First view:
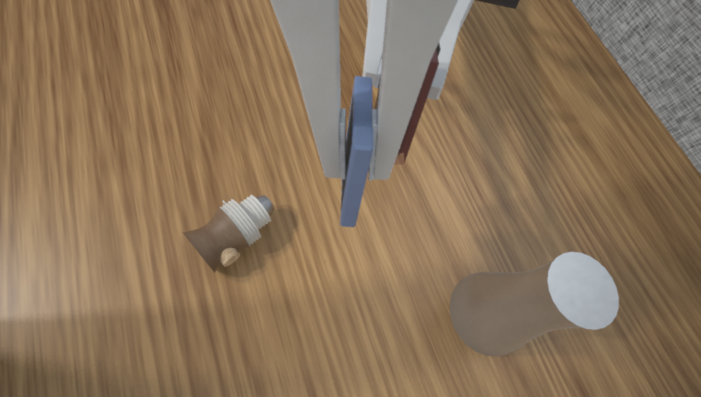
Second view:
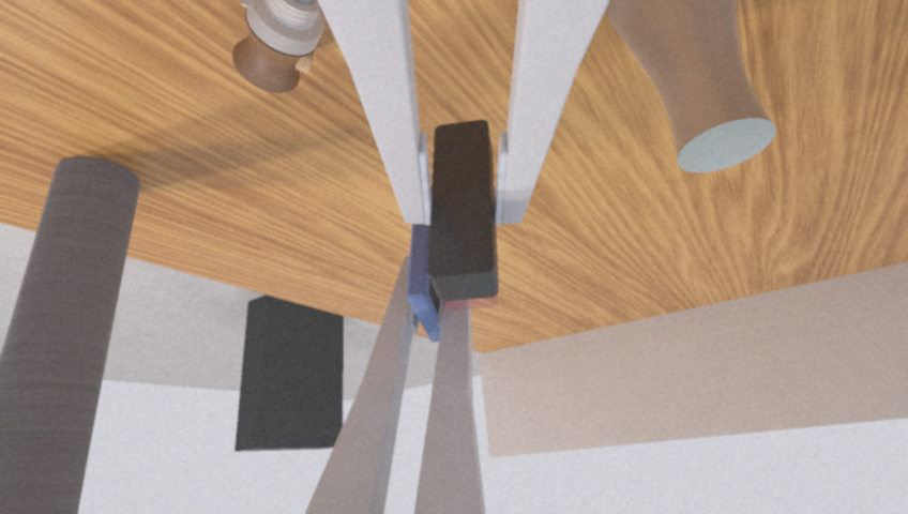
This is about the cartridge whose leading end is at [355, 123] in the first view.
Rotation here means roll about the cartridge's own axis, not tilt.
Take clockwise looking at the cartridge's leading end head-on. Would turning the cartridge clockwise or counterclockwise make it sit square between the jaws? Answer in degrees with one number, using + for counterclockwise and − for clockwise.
-5.8

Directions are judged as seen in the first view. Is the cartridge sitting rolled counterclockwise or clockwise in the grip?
Clockwise
